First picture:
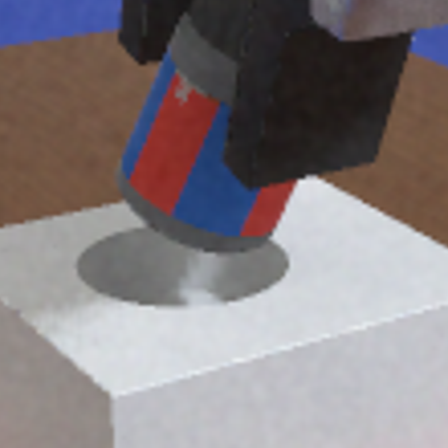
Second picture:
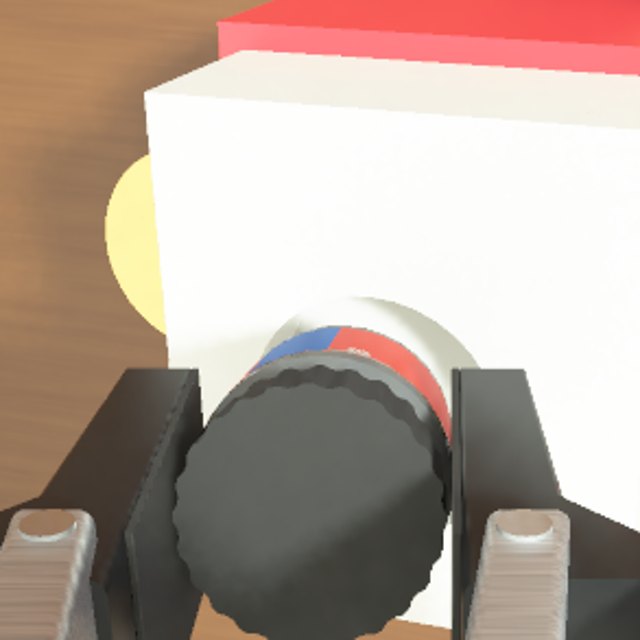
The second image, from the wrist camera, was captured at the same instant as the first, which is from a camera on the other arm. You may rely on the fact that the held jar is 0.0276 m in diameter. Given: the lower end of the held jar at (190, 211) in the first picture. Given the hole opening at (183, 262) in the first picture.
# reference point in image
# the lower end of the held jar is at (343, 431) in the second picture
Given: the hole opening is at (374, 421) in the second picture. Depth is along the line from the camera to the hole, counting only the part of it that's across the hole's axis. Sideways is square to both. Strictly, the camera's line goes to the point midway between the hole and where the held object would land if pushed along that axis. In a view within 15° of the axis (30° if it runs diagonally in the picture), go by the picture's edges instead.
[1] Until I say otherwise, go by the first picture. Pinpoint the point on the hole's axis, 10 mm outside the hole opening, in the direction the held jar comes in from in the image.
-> (182, 206)

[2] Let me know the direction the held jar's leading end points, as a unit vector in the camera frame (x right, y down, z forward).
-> [-0.39, 0.84, 0.38]

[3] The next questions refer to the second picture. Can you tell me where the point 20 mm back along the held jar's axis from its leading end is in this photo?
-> (330, 464)

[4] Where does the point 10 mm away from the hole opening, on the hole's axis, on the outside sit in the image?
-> (346, 453)

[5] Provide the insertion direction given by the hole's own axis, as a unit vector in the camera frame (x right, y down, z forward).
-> [0.30, -0.42, 0.86]

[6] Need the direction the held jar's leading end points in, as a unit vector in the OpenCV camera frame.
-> [0.00, -0.18, 0.98]

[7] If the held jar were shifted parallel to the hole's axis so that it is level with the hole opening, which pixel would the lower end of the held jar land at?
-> (366, 405)

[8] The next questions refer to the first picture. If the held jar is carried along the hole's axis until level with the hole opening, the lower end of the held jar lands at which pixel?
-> (191, 257)

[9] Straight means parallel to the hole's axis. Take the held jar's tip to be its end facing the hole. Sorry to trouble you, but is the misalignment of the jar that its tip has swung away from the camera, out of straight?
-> Yes

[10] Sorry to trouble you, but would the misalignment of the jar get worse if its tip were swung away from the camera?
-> Yes

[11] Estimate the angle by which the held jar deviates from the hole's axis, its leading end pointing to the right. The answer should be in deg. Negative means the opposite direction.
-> -22

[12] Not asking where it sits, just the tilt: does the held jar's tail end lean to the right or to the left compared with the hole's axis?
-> right

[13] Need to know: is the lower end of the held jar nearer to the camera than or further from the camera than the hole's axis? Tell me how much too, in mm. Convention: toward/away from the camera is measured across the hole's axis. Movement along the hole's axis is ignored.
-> 2 mm further

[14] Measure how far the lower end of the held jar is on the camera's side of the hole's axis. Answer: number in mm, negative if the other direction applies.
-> -2

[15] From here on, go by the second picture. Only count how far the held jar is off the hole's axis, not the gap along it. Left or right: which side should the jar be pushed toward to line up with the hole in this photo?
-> right
